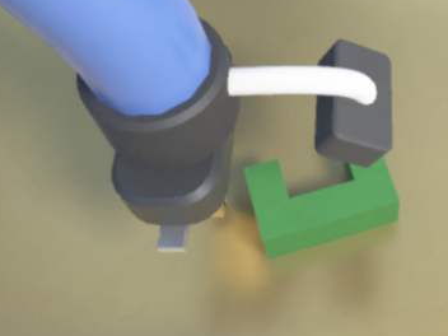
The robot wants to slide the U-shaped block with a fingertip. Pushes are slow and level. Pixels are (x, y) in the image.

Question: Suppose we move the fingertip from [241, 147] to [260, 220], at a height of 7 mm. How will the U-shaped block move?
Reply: It slides, and turns counterclockwise by about 30° (seen from above).
